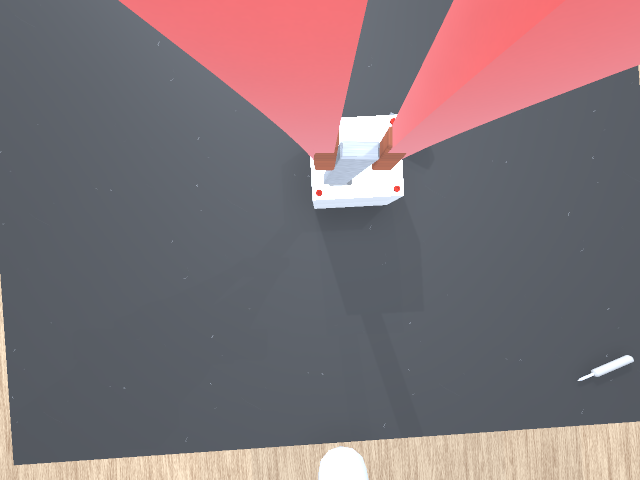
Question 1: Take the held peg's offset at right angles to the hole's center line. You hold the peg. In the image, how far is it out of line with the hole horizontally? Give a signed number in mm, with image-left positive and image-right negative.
+4.6 mm
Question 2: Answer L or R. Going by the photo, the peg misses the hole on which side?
L
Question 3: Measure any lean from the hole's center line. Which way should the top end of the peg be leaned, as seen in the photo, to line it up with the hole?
Left
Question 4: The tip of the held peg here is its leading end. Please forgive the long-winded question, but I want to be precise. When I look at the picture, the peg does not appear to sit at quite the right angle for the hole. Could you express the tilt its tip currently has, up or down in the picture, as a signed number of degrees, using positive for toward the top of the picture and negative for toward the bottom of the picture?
+5.1°
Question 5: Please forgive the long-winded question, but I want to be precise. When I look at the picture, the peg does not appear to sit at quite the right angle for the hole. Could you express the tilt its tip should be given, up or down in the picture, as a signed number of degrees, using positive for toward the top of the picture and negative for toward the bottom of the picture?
-5.1°
